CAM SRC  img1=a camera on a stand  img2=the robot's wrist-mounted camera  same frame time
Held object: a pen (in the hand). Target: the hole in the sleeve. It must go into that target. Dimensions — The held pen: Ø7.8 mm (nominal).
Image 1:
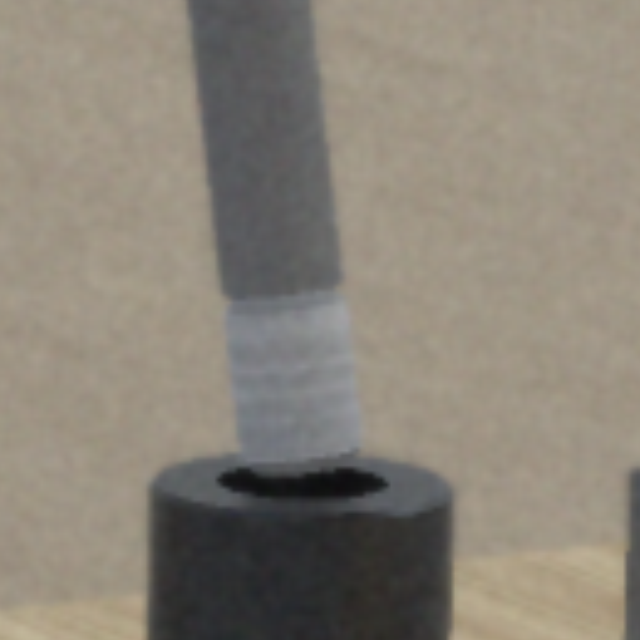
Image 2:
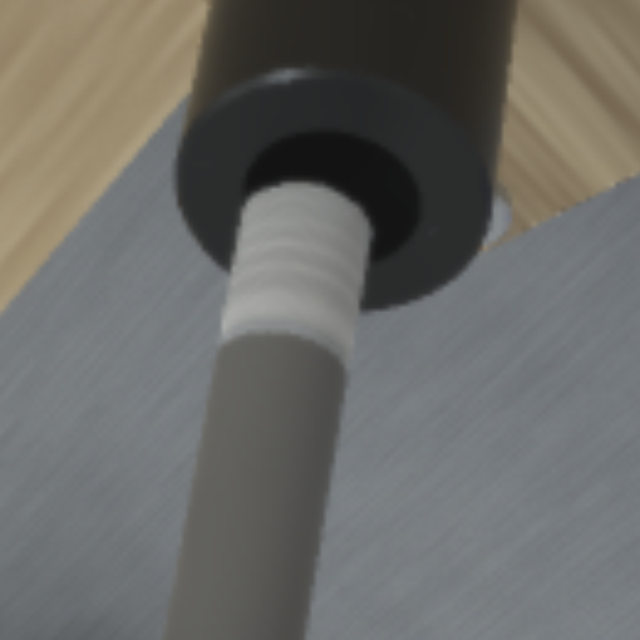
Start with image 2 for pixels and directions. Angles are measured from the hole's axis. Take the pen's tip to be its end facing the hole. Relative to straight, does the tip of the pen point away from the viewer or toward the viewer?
toward
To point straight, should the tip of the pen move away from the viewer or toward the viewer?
away
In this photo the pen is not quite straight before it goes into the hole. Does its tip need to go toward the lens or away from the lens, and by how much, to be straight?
Away from the lens, 9°
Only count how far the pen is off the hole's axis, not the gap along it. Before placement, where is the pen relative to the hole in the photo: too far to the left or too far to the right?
It's too far to the left.
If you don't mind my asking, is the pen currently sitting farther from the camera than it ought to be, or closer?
farther
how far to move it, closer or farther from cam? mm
closer, 0.7 mm
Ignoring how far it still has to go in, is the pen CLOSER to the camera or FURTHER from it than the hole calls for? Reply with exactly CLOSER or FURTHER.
FURTHER
